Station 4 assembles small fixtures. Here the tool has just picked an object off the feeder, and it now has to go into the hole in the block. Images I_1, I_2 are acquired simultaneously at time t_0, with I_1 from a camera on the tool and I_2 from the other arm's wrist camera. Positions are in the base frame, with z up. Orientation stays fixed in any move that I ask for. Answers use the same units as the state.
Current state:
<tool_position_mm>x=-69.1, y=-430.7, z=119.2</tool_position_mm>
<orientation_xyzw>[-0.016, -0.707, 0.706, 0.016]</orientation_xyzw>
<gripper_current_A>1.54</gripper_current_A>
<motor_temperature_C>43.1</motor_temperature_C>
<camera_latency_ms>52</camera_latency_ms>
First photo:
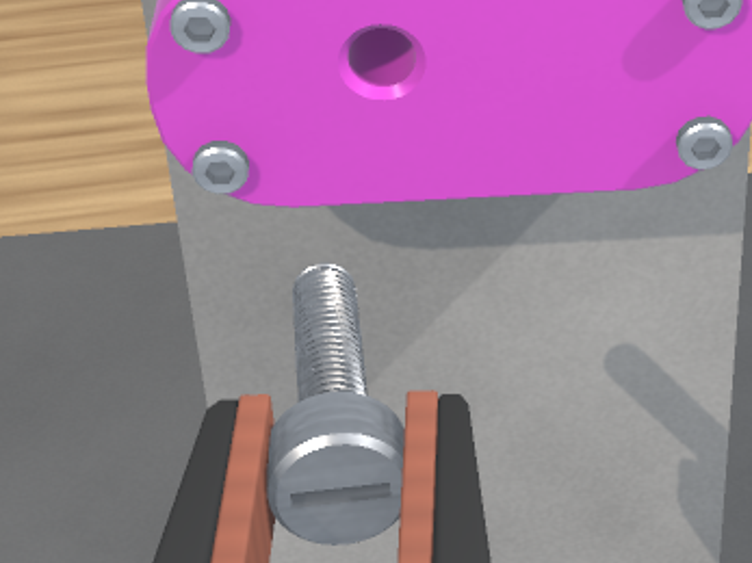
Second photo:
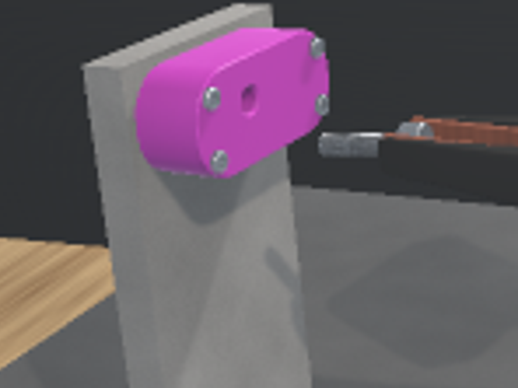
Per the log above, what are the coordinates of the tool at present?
x=-69.1, y=-430.7, z=119.2
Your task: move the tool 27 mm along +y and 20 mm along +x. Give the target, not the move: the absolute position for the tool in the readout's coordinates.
x=-49.1, y=-403.7, z=119.2
